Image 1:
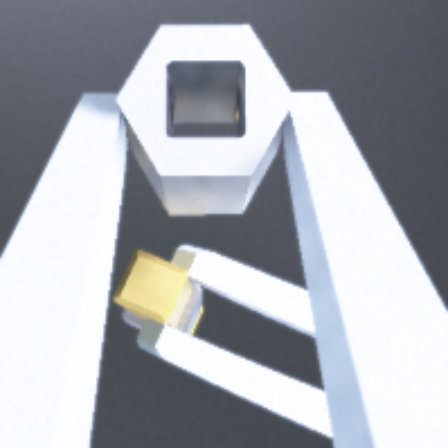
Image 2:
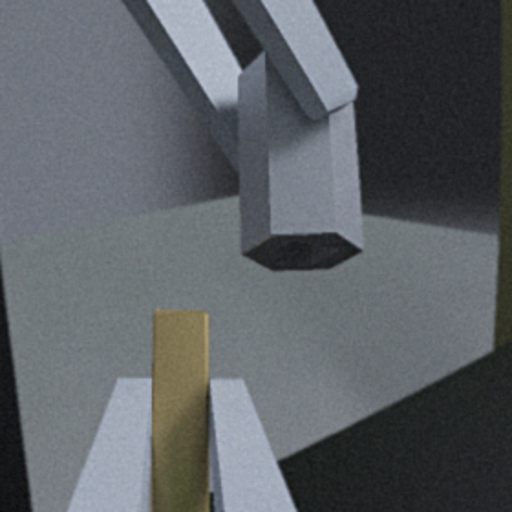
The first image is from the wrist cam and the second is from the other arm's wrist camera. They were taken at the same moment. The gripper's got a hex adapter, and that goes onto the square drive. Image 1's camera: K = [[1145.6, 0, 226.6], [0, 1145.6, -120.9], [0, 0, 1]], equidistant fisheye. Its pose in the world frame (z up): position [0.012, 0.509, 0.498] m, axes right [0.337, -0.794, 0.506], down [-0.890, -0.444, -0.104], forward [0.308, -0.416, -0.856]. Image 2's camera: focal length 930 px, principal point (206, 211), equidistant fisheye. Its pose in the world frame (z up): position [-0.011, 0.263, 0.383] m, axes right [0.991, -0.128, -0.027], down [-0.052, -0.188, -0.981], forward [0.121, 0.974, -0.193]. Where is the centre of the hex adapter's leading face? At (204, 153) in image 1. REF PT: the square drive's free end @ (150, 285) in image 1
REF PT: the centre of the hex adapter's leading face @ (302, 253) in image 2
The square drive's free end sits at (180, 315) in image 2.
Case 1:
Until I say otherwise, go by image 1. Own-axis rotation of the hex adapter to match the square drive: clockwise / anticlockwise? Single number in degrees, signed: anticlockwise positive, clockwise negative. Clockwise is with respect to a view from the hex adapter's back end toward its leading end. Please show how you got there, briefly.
Across its leading end, its midline runs from (137, 153) to (272, 152)
Matched to the square drive, that would run from (143, 127) to (266, 179)
So it's rolled about 24° anticlockwise
Answer: -24
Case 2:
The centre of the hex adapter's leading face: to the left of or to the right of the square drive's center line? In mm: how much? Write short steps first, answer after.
Leading end at (204, 153), square drive at (150, 285)
Gap along the axis ≈ 11.5 mm
Pushed straight on, it lands at (204, 166)
Its miss has a component of 53.2 px to the right
Scale that way ≈ 6.17 px/mm
Offset = 53.2 / 6.17 = 8.6 mm
Answer: Right, 8.6 mm
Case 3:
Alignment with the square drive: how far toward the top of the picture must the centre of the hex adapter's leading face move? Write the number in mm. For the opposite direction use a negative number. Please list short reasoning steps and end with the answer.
Leading end at (204, 153), square drive at (150, 285)
Gap along the axis ≈ 11.5 mm
Pushed straight on, it lands at (204, 166)
Its miss has a component of 119.9 px toward the top of the picture
Scale that way ≈ 6.04 px/mm
Offset = 119.9 / 6.04 = 19.9 mm
Answer: -19.9
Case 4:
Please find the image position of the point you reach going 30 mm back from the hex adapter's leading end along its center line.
(205, 111)
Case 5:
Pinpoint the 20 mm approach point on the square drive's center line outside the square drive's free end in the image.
(144, 276)
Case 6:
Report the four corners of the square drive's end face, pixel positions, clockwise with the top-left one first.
(138, 253), (183, 273), (163, 317), (118, 297)
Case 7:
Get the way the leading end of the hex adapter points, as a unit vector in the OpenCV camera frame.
[-0.02, 0.41, 0.91]
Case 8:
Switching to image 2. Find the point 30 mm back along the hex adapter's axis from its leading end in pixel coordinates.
(295, 106)
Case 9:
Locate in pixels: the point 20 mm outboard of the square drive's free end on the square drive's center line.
(181, 209)
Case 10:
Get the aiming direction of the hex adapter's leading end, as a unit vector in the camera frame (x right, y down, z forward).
[0.00, 0.92, -0.38]
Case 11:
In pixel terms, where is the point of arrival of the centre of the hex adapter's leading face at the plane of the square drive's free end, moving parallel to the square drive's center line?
(304, 315)
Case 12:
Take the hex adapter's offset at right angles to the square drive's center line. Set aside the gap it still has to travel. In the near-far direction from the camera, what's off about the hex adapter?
It's too far from the camera.
